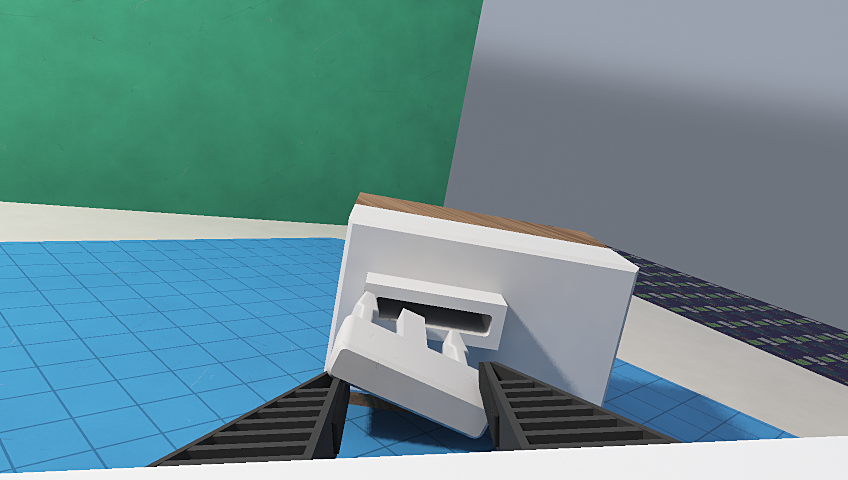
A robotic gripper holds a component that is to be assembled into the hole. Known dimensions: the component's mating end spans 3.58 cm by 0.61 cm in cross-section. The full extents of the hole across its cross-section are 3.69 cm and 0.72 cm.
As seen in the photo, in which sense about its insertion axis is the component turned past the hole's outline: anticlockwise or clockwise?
clockwise
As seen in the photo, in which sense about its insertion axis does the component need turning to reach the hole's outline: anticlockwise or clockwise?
anticlockwise
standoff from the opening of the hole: 2 mm
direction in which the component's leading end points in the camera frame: [-0.03, -0.21, 0.98]
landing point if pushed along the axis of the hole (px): (409, 319)
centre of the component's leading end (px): (409, 320)
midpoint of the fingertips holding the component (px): (414, 378)
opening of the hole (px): (432, 316)
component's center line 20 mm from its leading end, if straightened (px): (411, 345)
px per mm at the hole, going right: 3.2
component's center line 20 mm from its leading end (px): (410, 345)
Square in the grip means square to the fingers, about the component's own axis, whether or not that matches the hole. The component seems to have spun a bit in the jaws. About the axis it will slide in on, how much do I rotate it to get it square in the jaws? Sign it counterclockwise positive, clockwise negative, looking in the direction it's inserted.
27.7°
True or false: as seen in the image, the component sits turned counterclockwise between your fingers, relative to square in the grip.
False
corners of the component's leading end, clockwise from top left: (366, 290), (460, 333), (452, 350), (357, 308)
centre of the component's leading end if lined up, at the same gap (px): (433, 318)
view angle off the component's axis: 19.4 degrees
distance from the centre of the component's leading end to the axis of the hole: 7 mm
